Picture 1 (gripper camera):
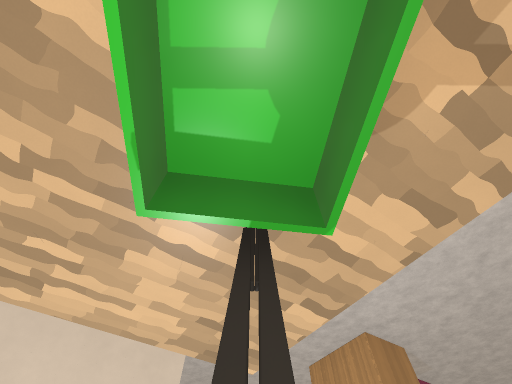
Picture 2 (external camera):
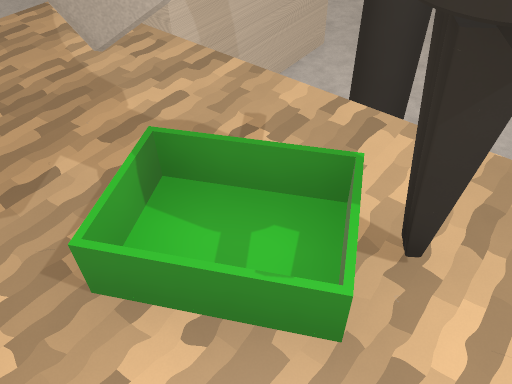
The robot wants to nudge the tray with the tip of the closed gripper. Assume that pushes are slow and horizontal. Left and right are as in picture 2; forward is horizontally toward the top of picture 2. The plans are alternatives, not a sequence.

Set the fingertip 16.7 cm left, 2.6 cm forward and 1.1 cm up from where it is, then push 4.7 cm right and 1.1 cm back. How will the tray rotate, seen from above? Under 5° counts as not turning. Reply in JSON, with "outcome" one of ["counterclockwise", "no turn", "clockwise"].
{"outcome": "no turn"}

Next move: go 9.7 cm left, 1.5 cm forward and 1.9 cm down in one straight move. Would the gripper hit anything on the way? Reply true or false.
true

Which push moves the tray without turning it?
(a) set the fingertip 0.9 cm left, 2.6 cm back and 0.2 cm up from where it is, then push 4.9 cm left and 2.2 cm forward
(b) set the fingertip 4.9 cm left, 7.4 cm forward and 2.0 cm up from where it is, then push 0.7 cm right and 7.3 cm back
(a)

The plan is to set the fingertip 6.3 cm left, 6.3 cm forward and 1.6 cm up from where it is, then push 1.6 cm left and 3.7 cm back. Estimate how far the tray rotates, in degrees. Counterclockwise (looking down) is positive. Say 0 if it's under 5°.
0

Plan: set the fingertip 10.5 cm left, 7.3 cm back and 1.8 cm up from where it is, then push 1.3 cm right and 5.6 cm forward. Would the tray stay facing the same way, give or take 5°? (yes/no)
yes

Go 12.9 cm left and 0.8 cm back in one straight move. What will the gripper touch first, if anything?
The tray

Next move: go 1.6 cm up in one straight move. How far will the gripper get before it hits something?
All the way
